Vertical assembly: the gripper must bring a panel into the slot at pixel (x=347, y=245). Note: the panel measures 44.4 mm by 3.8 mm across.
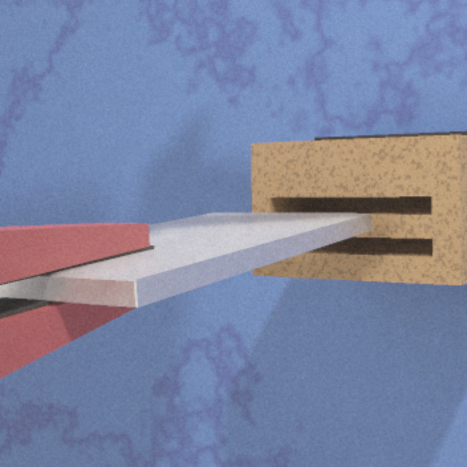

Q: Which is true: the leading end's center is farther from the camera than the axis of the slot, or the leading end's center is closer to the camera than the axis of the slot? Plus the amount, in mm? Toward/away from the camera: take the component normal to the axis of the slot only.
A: 10.7 mm farther

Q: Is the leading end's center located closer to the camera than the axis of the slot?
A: No

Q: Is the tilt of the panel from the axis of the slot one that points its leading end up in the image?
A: Yes

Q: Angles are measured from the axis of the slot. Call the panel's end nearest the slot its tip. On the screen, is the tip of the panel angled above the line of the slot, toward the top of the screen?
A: Yes

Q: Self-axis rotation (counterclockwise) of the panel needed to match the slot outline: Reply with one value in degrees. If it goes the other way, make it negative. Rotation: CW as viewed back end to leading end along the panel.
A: 0

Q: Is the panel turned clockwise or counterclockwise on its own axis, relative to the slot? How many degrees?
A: 0°

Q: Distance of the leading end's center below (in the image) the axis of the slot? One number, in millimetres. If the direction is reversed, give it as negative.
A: -7.9

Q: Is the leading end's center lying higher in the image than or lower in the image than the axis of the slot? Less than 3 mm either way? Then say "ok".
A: Higher

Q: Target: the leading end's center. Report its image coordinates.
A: [289, 220]

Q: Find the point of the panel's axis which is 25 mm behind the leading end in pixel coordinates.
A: [215, 239]

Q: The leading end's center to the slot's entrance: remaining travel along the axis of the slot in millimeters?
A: 6.7 mm

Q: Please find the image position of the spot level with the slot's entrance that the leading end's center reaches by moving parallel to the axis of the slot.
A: [305, 219]
